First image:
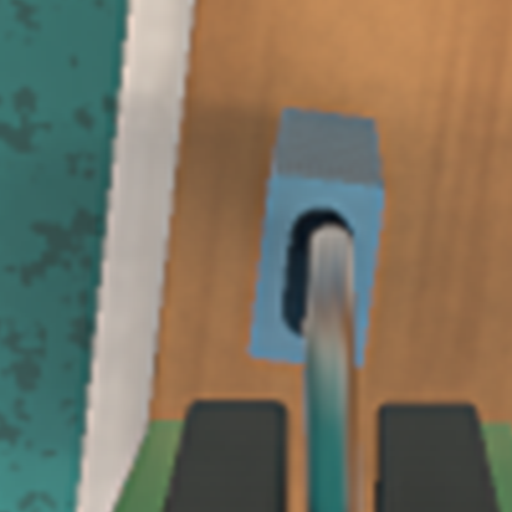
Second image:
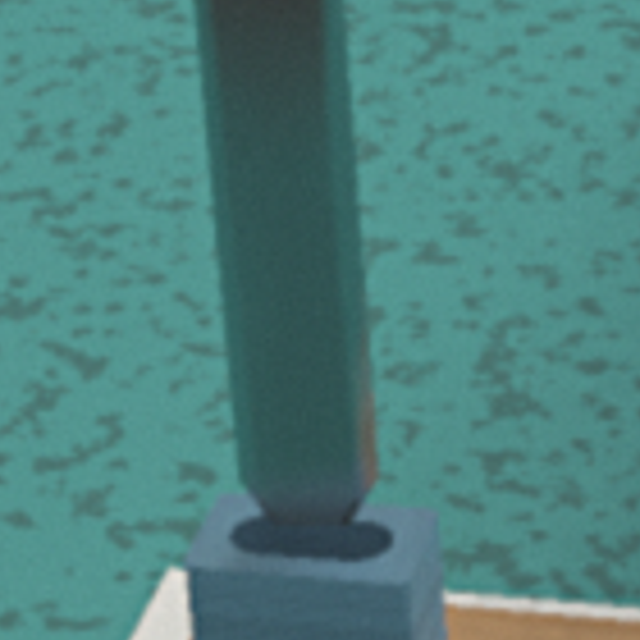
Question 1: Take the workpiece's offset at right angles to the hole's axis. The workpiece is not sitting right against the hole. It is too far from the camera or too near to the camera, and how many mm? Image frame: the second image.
Too far from the camera, by 2 mm.
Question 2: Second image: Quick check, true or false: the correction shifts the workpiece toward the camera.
True
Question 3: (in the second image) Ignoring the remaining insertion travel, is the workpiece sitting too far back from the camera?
Yes.
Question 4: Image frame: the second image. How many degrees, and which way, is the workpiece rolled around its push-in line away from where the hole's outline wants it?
9° counterclockwise.
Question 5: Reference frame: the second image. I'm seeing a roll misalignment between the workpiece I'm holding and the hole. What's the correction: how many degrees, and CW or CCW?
9° CW
